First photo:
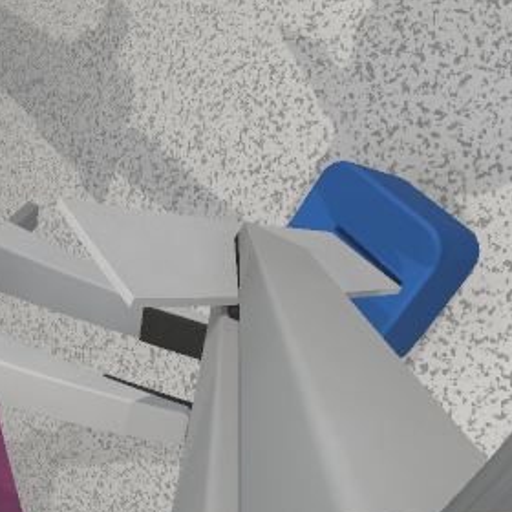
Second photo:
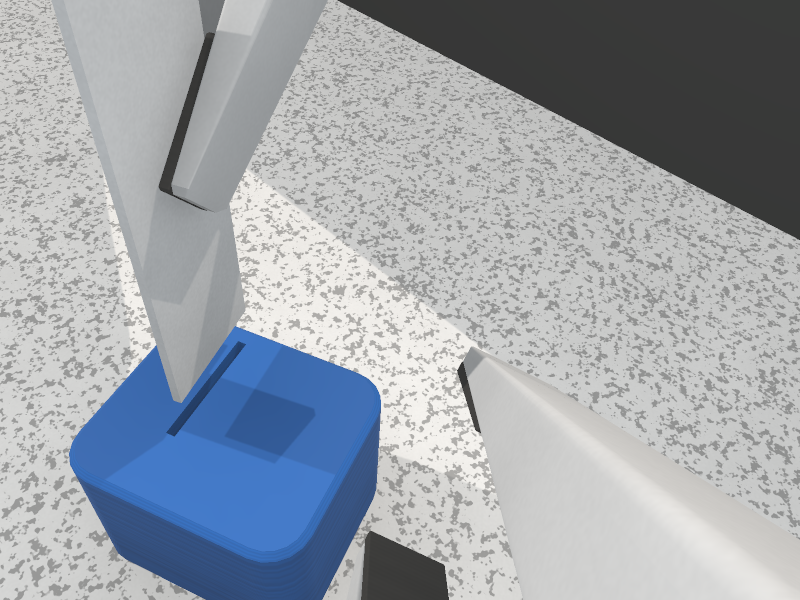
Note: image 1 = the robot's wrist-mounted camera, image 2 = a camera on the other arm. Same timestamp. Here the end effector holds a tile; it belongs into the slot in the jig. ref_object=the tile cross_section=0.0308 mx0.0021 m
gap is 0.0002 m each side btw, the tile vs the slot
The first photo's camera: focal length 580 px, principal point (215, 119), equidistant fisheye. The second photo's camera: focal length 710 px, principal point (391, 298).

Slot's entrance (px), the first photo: (367, 255)
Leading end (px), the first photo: (363, 261)
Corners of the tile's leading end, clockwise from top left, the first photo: (331, 232), (402, 287), (398, 293), (327, 237)
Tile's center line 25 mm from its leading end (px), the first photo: (319, 260)
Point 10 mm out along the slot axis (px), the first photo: (352, 254)
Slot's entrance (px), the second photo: (208, 386)
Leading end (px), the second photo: (211, 353)
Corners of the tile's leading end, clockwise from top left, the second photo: (238, 308), (245, 310), (181, 403), (173, 400)
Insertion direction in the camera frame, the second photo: [-0.04, 0.69, 0.72]
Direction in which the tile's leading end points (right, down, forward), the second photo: [-0.05, 0.68, 0.73]
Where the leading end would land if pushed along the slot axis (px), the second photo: (216, 374)
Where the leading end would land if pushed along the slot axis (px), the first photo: (375, 262)
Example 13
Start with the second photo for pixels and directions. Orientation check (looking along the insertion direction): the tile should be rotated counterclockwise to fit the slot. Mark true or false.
False
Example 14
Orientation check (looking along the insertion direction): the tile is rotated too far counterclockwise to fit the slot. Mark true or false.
True
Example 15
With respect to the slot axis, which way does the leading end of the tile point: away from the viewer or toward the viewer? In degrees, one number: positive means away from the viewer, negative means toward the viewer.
0.7
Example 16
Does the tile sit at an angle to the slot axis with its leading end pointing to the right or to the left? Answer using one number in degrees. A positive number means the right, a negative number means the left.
0.0
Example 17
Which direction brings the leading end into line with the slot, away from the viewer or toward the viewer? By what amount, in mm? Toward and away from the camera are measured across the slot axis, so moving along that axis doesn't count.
Toward, 2.9 mm
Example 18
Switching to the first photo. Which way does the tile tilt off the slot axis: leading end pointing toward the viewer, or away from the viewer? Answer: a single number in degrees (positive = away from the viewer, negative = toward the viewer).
-0.7
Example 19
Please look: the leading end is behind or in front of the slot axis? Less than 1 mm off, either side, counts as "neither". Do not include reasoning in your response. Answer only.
In front
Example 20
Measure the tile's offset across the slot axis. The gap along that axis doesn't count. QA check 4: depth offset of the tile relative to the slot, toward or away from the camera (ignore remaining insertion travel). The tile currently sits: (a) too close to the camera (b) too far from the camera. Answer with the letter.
a
